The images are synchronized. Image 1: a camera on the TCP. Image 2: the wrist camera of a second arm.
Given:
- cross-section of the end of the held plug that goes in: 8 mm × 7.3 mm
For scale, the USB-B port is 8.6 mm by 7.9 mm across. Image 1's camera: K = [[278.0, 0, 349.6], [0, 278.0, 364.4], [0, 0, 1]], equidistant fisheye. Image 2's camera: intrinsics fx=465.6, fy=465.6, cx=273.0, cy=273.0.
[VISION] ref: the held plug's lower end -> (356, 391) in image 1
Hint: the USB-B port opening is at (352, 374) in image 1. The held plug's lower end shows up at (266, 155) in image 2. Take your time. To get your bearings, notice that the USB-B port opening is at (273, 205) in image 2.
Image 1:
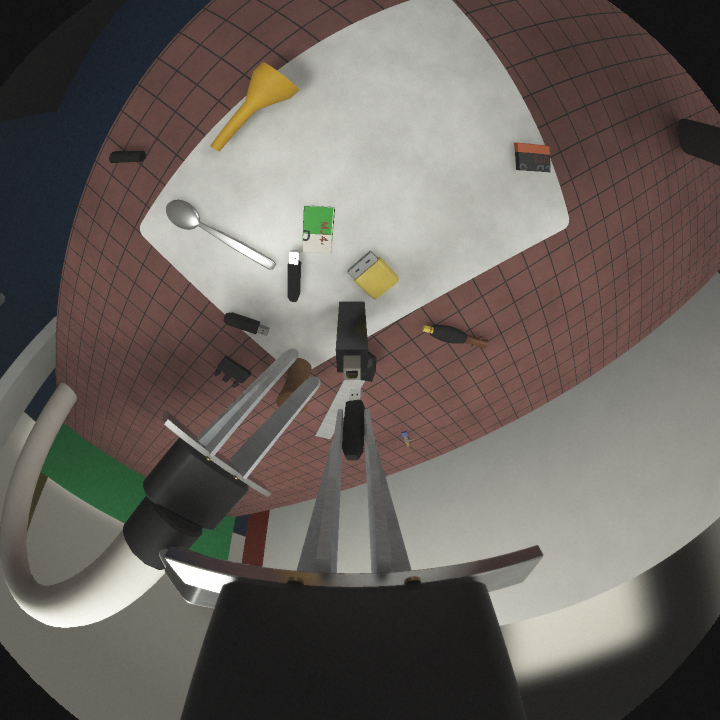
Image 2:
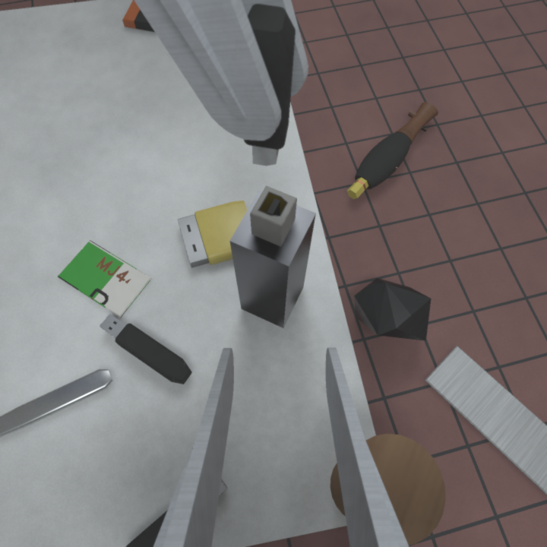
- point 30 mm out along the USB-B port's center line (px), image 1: (352, 404)
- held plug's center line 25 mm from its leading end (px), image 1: (354, 421)
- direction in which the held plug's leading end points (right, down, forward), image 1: [0.07, -0.70, 0.71]
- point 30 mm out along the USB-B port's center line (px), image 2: (274, 150)
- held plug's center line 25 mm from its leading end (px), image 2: (266, 102)
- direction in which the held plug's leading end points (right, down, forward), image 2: [-0.02, 0.34, 0.94]
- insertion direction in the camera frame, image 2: [-0.01, 0.41, 0.91]
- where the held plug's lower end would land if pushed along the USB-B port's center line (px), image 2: (266, 193)
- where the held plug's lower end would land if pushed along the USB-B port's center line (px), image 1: (356, 370)
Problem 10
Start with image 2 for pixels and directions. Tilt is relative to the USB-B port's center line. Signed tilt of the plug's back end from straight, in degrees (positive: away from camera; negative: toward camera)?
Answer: -4°
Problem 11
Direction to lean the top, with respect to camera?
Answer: Away from the camera.
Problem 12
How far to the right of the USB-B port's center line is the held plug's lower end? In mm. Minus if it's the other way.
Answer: -2.5
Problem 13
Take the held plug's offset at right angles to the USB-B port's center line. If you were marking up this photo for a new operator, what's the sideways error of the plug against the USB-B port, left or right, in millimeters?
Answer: Left, 2.5 mm
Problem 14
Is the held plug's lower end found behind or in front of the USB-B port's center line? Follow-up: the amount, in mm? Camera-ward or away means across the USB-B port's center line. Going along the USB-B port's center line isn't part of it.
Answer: 4.8 mm behind
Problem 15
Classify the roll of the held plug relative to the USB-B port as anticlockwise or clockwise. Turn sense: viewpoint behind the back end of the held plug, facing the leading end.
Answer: anticlockwise
